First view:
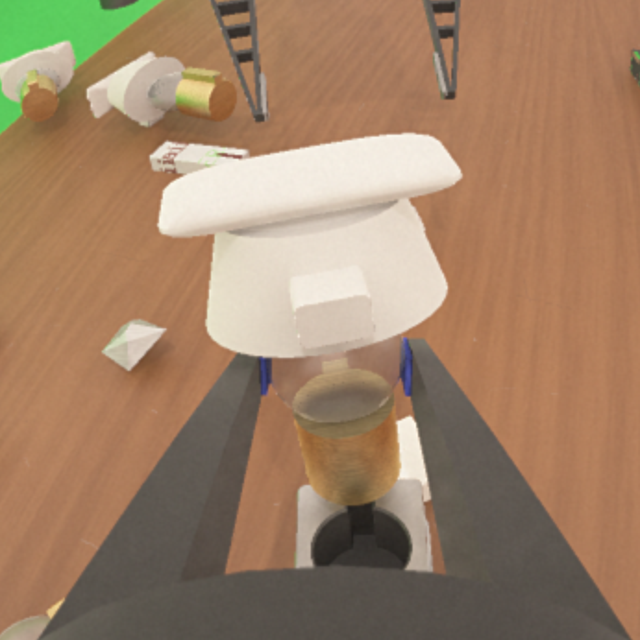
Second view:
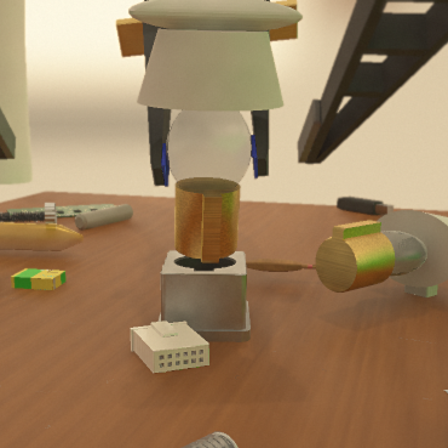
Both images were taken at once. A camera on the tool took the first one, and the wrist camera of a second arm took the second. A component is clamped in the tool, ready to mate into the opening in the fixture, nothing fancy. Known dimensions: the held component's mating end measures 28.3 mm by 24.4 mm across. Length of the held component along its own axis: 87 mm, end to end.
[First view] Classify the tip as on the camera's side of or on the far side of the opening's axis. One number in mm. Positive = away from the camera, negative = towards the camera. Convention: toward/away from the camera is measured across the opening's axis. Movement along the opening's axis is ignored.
+18
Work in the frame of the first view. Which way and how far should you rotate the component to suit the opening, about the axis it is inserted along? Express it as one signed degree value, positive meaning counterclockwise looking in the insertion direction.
-8°
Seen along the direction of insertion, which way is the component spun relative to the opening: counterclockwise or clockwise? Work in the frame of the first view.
It's spun counterclockwise.
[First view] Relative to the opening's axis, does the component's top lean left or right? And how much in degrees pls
left, 1°
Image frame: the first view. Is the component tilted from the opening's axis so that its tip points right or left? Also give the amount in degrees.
right, 1°
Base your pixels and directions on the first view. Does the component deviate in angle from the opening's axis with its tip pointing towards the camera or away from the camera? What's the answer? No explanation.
towards
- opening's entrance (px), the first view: x=361, y=547
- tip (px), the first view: x=354, y=471
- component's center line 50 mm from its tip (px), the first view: x=328, y=315
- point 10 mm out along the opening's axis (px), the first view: x=358, y=528
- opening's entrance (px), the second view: x=205, y=261
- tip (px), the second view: x=205, y=248
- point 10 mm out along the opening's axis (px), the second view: x=205, y=237
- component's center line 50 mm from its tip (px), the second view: x=210, y=113
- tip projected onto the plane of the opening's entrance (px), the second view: x=205, y=271
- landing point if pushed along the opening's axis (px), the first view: x=357, y=490
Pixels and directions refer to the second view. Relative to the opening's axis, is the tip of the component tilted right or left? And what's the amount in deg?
left, 2°
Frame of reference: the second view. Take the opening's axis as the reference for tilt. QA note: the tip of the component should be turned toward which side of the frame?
Right
